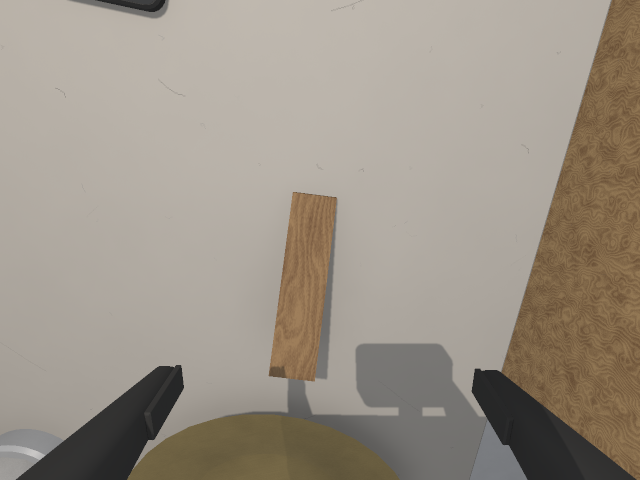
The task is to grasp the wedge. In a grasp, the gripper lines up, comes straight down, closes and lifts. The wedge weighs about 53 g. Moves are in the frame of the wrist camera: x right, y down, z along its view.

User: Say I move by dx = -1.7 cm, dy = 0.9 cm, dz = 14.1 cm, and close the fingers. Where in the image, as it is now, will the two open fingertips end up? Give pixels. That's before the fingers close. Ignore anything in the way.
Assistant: (236, 312) and (363, 313)

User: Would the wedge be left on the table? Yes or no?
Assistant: No

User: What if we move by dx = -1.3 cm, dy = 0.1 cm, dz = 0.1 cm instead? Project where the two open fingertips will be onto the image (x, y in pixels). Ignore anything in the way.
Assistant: (143, 378) and (429, 381)

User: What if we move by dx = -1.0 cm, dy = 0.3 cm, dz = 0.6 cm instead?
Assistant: (158, 378) and (432, 381)

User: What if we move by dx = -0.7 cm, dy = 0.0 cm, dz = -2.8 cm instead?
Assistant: (106, 422) and (495, 428)

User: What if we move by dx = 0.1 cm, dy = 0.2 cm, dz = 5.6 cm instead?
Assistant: (232, 334) and (423, 336)
